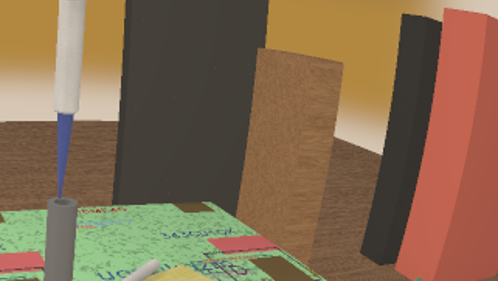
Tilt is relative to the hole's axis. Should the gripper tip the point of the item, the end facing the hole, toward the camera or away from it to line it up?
Toward the camera

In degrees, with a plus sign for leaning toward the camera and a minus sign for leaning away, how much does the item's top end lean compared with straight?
+3°

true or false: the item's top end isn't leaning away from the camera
true

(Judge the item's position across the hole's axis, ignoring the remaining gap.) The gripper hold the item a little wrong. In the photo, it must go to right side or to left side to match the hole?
Right side

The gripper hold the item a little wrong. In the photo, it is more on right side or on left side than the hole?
Left side

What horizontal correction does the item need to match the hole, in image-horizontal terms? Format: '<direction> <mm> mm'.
right 1.7 mm
